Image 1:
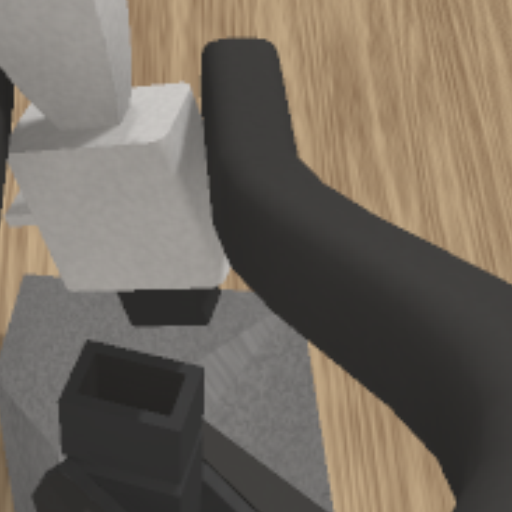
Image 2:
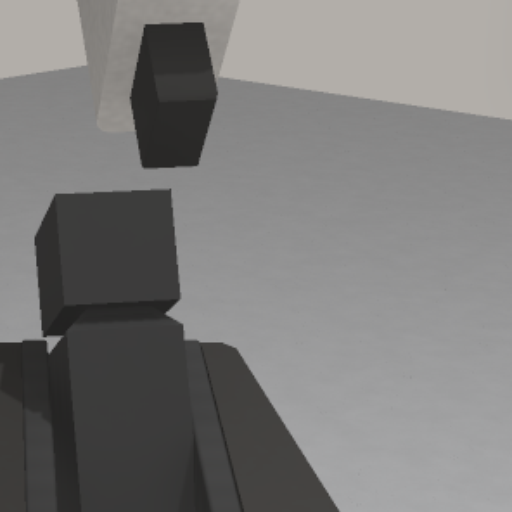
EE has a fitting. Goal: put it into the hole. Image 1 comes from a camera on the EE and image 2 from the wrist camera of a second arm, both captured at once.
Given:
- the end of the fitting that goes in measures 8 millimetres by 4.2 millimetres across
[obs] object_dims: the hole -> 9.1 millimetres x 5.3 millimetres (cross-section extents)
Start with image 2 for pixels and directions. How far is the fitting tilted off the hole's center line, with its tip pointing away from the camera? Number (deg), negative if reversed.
-18.9
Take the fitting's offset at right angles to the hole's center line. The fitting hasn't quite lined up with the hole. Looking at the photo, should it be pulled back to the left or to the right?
It should be pulled back to the left.
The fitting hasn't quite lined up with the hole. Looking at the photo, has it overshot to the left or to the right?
It has overshot to the right.
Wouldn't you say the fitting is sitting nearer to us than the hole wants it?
Yes
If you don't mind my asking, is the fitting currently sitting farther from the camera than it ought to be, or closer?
closer
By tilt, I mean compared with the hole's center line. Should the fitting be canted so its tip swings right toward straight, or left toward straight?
Left
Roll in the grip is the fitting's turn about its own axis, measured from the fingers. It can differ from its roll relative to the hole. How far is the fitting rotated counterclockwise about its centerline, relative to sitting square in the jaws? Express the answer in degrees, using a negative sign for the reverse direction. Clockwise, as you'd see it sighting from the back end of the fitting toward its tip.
-20.8
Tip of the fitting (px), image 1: (177, 311)
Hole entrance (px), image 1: (132, 383)
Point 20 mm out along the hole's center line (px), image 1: (128, 225)
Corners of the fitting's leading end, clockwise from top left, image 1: (147, 297), (220, 295), (208, 325), (134, 326)
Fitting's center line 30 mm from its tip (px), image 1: (66, 49)
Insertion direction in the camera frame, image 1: [0.02, 0.82, 0.57]
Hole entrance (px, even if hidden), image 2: (99, 214)
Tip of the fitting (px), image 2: (179, 135)
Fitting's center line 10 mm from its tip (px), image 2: (158, 25)
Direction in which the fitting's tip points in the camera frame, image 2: [0.11, 0.90, -0.43]
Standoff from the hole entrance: 4.8 mm
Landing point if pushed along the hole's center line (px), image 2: (185, 200)
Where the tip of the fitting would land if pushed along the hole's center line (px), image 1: (177, 346)
